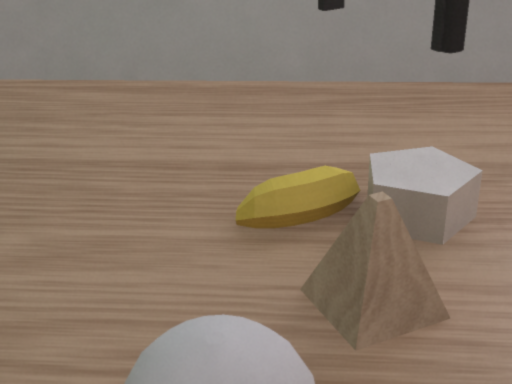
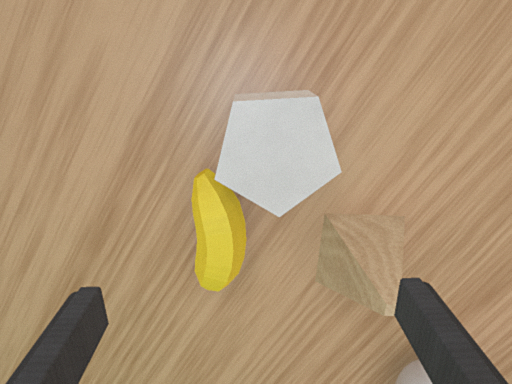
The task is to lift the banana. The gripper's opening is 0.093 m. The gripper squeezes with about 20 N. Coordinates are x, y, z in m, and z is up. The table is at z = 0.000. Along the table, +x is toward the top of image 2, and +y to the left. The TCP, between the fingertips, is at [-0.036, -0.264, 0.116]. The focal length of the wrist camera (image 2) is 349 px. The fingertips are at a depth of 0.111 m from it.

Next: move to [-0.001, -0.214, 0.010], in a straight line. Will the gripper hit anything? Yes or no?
Yes
